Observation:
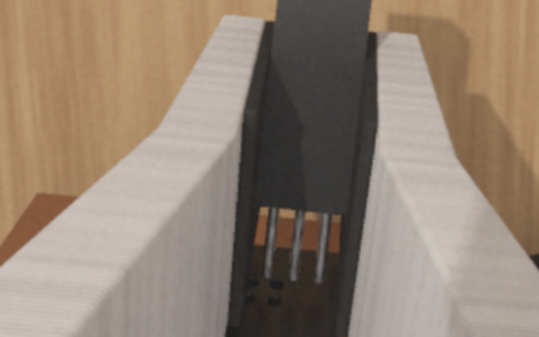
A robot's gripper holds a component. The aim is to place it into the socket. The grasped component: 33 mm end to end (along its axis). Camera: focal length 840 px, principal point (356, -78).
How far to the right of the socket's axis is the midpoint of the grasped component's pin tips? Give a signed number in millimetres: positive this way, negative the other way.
4.0

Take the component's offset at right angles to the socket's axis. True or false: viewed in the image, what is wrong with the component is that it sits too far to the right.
True

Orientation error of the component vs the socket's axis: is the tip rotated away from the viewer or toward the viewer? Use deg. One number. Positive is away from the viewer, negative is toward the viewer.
-8

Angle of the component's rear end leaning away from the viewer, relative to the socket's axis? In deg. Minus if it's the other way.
8

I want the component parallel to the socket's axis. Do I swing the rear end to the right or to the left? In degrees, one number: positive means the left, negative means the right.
0
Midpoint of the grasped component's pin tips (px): (293, 271)
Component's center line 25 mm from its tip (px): (322, 17)
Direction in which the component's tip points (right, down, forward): [-0.12, 0.99, 0.07]
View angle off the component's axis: 63°
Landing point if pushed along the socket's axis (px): (290, 295)
